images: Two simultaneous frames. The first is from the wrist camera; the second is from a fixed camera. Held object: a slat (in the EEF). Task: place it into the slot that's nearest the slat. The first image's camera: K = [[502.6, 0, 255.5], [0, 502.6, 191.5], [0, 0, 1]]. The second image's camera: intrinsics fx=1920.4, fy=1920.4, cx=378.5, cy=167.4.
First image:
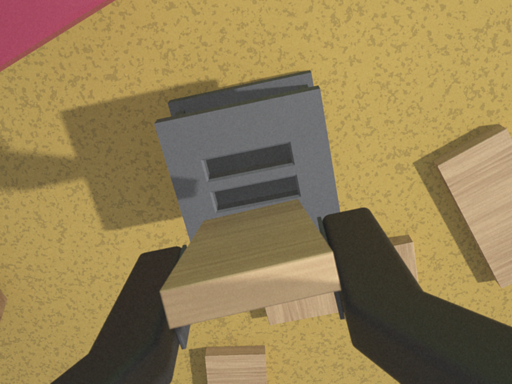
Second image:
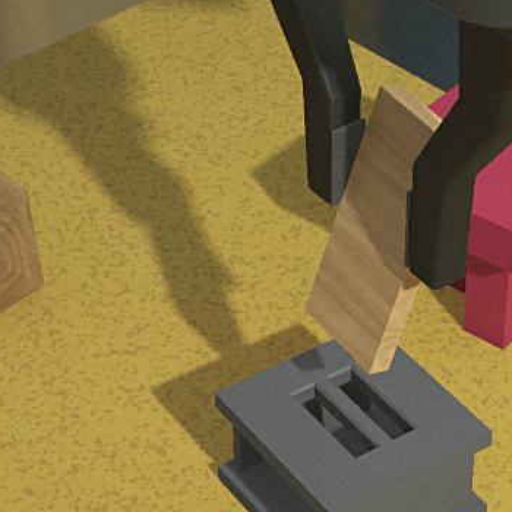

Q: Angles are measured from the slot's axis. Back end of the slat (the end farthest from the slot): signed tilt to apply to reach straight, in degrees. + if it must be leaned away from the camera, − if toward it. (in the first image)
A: 17°

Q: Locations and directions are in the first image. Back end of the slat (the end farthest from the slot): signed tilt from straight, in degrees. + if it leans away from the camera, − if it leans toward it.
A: -17°

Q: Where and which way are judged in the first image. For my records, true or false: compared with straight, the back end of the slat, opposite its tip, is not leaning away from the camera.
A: True

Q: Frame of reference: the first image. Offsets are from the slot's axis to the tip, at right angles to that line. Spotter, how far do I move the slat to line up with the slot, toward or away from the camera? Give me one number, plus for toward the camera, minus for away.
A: -2.9 mm
